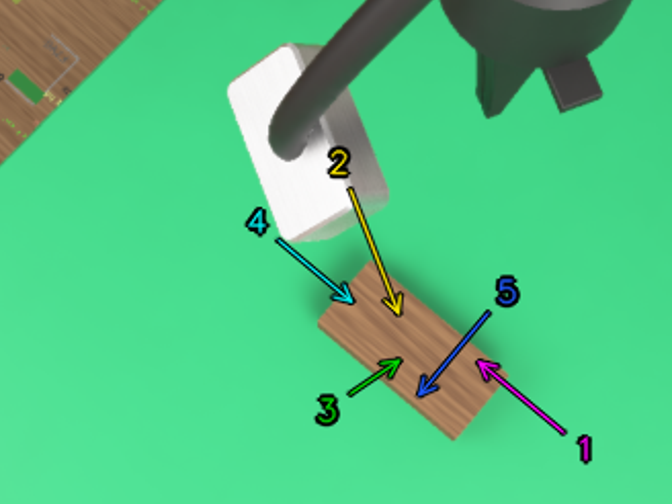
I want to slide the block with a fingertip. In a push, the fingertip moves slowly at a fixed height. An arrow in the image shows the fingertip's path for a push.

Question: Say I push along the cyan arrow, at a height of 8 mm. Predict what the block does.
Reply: It slides along with almost no turn.
